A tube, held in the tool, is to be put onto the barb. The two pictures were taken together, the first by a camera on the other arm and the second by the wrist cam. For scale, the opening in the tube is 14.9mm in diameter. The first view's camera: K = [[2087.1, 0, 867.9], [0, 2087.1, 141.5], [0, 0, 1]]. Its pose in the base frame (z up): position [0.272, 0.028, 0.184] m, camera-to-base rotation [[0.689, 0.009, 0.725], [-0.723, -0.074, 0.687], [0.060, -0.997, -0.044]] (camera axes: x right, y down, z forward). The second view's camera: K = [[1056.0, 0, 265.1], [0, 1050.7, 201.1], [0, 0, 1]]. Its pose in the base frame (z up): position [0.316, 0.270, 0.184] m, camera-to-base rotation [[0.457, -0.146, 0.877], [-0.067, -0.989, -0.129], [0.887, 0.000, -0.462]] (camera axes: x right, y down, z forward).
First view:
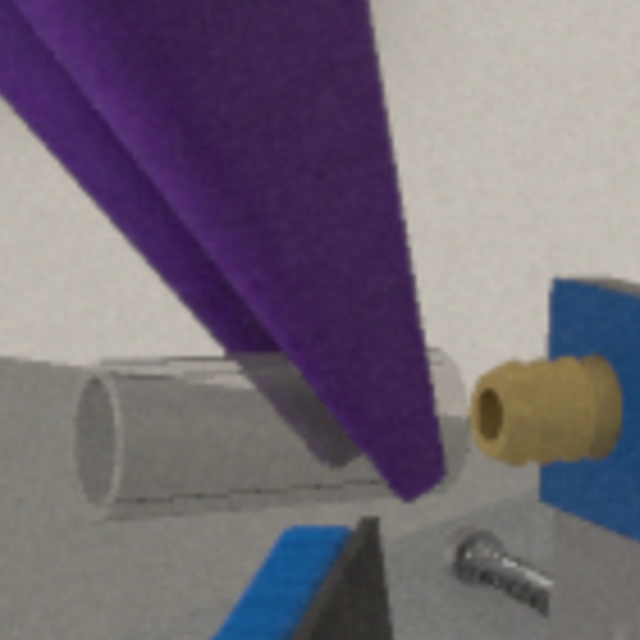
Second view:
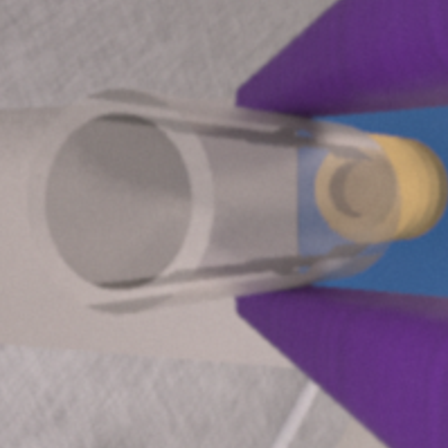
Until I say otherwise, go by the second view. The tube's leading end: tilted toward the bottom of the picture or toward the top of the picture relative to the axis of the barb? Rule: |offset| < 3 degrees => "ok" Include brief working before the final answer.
Leading end at (328, 201)
30 mm back along its center line: (200, 201)
If it were straight, that would be at (198, 204)
The difference has a component of 3.1 px toward the top of the picture
At about 10.45 px/mm, that's 3.1 / 10.45 = 0.3 mm
Its tail end leans asin(0.3 / 30) = 1° that way, so its leading end points toward the bottom of the picture
Answer: ok
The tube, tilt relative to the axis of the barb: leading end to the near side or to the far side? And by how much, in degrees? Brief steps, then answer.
Leading end at (328, 201)
30 mm back along its center line: (200, 201)
If it were straight, that would be at (198, 204)
The difference has a component of 2.0 px to the near side
At about 9.01 px/mm, that's 2.0 / 9.01 = 0.2 mm
Its tail end leans asin(0.2 / 30) = 0° that way
Answer: 0 degrees
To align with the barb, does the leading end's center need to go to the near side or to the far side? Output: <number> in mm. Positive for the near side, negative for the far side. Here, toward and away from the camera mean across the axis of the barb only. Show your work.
The second view: leading end at (328, 201), barb at (354, 188)
The first view: leading end at (437, 420), barb at (489, 414)
Let g be the gap along the axis, d the offset away from the second view's camera, and s the offset downward in the second view
s ≈ 1.6 mm
In the second view it looks 3.2 mm out along the axis: 0.39 g + 0.92 d - 0.01 s = 3.2
In the first view it looks 6.7 mm out along the axis: 0.88 g + 0.09 d - 0.46 s = 6.7
Solving: g = 8.5 mm, d = -0.1 mm
Answer: -0.1
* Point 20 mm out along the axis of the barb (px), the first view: (349, 424)
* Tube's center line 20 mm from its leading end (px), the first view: (290, 429)
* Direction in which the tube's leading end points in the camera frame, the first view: [0.79, 0.03, 0.62]
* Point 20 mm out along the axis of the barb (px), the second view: (284, 188)
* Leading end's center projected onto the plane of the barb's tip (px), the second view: (355, 200)
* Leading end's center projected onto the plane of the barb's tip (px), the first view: (495, 416)
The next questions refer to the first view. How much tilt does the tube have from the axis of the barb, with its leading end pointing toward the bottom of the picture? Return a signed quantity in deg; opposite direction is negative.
+1
